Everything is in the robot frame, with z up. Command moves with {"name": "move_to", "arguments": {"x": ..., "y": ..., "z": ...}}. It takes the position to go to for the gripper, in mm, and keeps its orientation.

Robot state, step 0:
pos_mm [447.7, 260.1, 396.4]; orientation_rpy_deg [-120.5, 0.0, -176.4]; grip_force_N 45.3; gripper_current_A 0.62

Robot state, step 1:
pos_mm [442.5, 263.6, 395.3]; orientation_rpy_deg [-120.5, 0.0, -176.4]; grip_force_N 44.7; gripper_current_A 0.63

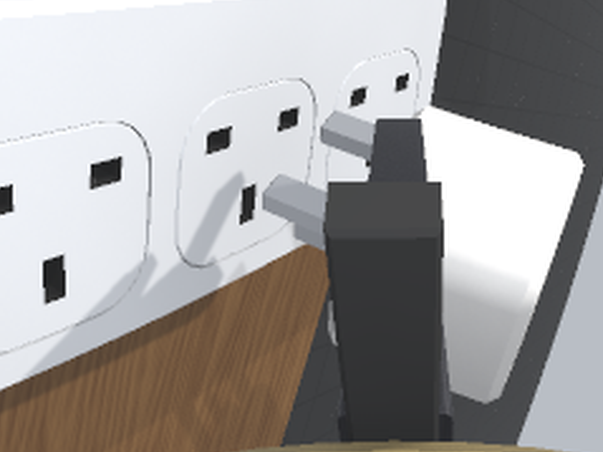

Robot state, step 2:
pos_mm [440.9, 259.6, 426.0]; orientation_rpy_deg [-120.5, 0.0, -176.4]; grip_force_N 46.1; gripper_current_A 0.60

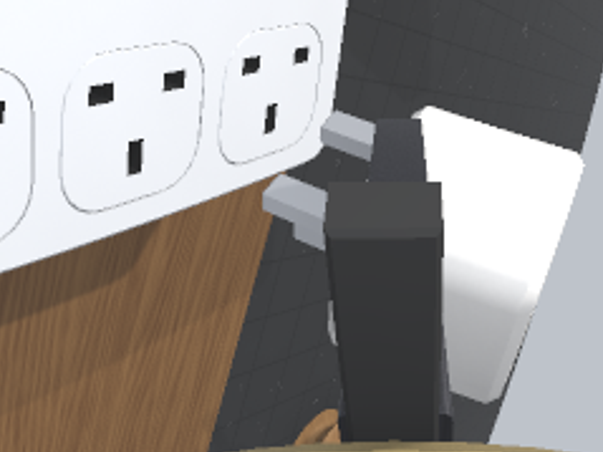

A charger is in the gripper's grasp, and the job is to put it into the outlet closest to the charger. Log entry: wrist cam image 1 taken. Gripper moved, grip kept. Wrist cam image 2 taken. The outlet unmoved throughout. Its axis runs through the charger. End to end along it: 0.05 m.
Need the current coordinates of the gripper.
[440.9, 259.6, 426.0]
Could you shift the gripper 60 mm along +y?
{"name": "move_to", "arguments": {"x": 440.9, "y": 319.6, "z": 426.0}}
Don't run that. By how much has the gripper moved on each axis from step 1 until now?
[-1.6, -4.0, 30.7]
